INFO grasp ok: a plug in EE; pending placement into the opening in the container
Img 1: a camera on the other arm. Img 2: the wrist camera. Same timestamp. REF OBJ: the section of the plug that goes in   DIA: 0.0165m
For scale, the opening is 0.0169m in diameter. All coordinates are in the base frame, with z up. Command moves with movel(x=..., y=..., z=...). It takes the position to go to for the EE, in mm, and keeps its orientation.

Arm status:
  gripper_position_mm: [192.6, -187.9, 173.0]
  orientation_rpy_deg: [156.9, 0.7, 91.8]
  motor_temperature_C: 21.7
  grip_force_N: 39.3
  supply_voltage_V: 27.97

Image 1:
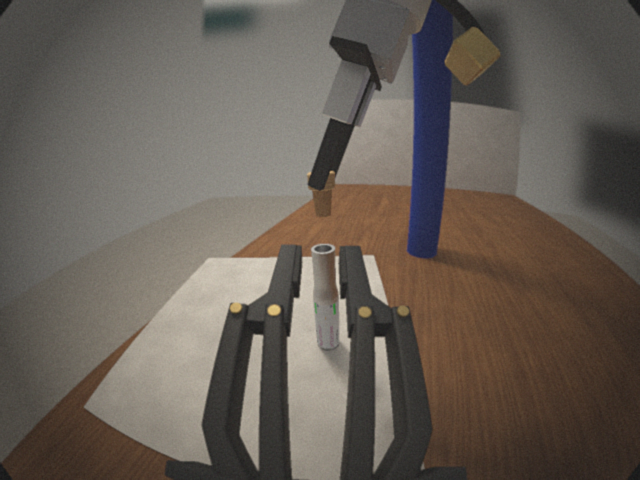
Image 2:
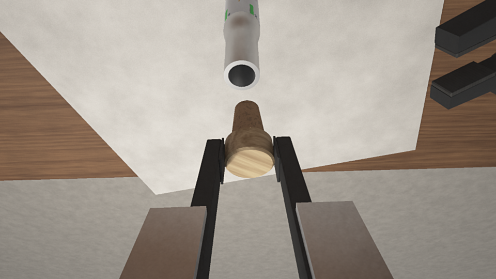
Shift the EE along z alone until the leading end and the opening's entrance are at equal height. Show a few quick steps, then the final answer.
Now at [192.6, -187.9, 173.0]
Move by [0.0, 0.0, -34.0]
x: 192.6 + 0.0 = 192.6
y: -187.9 + 0.0 = -187.9
z: 173.0 - 34.0 = 139.0
So: movel(x=192.6, y=-187.9, z=139.0)
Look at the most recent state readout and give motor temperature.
21.7 C
